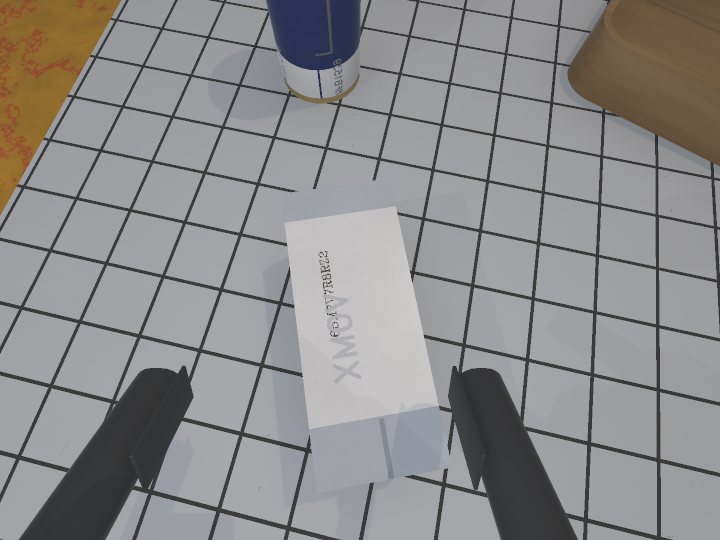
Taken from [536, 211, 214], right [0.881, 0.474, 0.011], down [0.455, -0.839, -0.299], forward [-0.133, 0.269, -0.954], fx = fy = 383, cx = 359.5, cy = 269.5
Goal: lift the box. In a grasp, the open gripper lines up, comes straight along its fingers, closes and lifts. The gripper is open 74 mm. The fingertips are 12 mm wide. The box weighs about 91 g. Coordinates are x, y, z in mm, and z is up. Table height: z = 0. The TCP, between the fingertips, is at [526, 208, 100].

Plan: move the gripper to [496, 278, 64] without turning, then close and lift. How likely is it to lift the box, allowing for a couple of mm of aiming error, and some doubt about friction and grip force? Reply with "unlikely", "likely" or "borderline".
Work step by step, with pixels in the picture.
Open fingertips: [263, 200] and [434, 201]
Their height above the table: 64 mm
Way in: clear.
The fingers overlap it by 10 mm from their tips.
Width at the pads: 48 mm
Once gripped, the pads press on it about 10° from head-on.
Weight: about 91 g
Center of mass: [357, 329]
The pads can hold that.
Answer: likely
